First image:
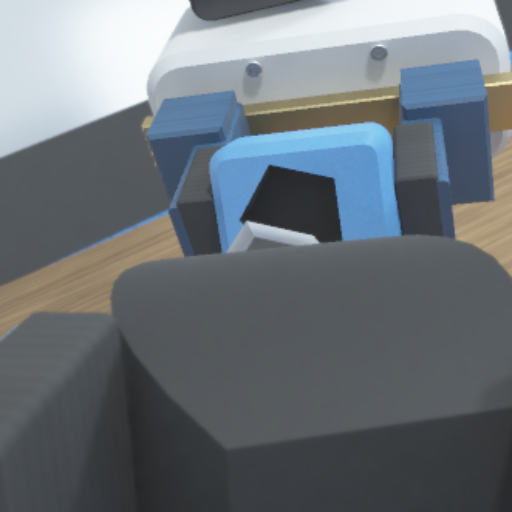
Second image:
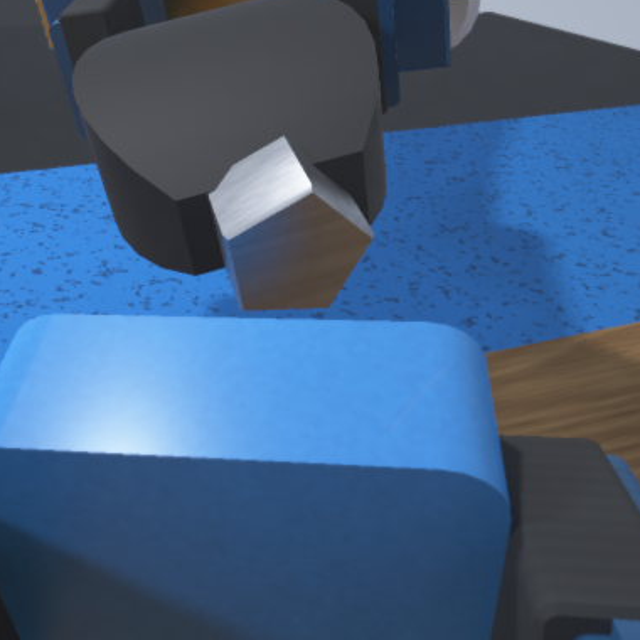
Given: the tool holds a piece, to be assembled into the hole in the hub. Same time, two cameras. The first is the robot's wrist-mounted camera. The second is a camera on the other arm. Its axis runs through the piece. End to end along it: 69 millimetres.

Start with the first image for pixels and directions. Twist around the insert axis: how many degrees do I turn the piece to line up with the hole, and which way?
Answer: 5°, counterclockwise
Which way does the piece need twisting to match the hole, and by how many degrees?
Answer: Counterclockwise, 5°
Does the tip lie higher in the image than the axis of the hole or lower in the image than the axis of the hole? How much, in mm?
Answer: 2.7 mm lower
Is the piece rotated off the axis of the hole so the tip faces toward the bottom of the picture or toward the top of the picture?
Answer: down
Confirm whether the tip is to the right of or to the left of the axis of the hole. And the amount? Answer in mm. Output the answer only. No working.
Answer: 0.4 mm right
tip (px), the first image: [267, 272]
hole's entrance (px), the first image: [293, 215]
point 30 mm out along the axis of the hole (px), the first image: [263, 259]
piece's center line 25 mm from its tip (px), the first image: [291, 320]
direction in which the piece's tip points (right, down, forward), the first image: [-0.19, -0.09, 0.98]
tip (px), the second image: [297, 259]
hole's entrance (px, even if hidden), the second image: [274, 429]
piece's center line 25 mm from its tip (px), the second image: [250, 159]
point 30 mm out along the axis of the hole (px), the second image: [297, 236]
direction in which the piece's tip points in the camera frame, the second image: [0.21, 0.56, -0.80]
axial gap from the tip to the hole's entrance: 29.0 mm
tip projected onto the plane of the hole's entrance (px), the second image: [276, 449]
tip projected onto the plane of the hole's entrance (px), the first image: [295, 227]
